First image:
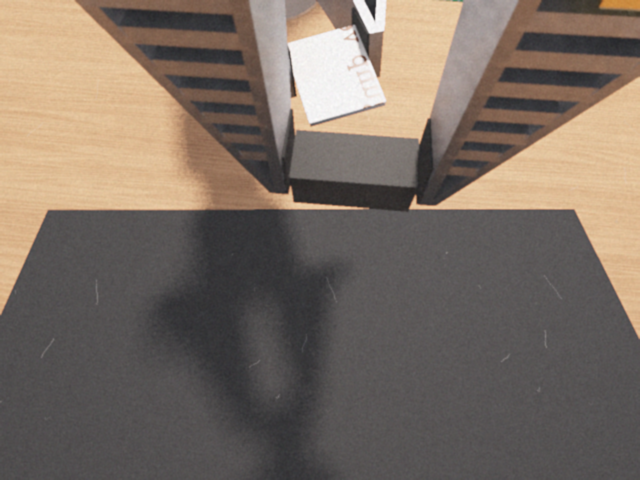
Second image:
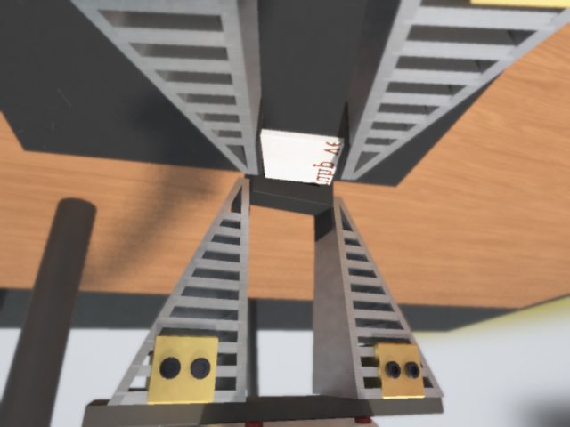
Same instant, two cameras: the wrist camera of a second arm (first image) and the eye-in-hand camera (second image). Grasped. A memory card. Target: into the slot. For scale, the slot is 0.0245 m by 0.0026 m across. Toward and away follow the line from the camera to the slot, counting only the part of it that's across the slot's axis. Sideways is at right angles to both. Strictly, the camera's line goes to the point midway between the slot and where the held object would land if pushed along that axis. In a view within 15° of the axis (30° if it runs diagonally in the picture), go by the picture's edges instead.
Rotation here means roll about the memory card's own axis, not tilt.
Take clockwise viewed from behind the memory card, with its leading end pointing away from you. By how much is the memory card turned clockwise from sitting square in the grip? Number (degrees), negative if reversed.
4
